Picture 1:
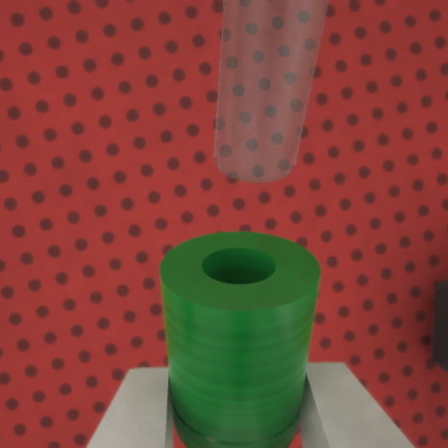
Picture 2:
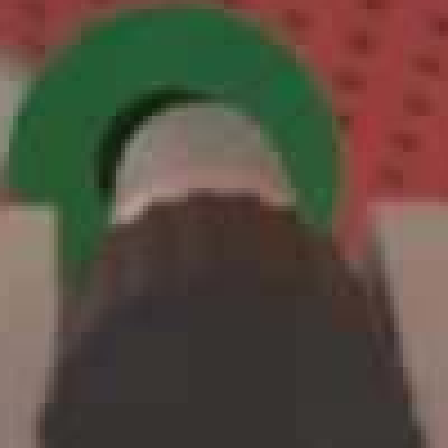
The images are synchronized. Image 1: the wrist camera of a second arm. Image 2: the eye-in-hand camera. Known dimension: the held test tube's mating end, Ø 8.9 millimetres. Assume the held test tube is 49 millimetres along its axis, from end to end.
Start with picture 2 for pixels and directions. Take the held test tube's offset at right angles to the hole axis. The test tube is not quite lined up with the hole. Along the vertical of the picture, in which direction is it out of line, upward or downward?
Downward

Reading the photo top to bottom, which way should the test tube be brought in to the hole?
Toward the top

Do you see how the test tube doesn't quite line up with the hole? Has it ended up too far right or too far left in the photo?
It's ended up too far right.

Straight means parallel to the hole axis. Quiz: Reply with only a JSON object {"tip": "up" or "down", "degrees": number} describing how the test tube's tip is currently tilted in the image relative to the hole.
{"tip": "up", "degrees": 10.0}

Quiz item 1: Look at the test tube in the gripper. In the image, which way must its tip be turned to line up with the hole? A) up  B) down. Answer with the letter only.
B

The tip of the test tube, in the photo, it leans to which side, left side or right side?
right
